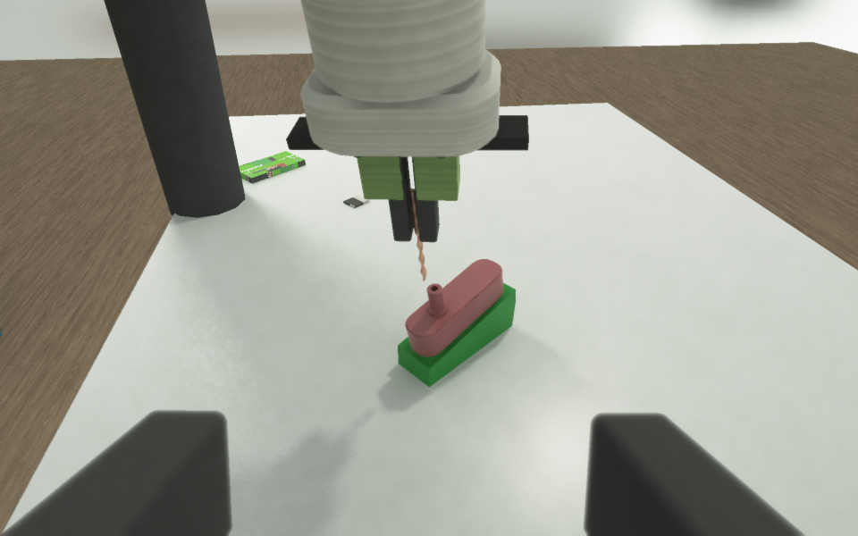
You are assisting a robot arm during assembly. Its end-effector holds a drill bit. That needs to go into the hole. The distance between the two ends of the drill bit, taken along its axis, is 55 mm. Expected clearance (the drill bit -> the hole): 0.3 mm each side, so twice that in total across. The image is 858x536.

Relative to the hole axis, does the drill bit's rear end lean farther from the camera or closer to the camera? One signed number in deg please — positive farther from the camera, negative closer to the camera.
5.9
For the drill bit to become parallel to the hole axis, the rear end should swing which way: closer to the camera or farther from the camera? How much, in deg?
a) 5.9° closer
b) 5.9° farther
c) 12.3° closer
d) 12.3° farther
a
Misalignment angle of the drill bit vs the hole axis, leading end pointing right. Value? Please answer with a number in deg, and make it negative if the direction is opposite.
-2.7
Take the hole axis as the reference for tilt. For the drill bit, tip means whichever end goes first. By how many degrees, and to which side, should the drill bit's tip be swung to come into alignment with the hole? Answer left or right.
2.7 degrees, right
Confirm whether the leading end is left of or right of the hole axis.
Left
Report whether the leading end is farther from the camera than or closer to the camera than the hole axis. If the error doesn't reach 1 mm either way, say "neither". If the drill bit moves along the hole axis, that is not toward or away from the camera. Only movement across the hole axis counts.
Farther
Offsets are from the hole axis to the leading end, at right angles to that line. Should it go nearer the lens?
Yes
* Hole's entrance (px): [434, 288]
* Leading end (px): [424, 279]
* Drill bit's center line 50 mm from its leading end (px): [413, 199]
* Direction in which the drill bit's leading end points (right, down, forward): [0.11, 0.79, 0.61]
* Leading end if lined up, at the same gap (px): [432, 280]
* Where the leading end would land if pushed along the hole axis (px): [425, 287]
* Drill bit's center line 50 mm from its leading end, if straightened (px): [409, 205]
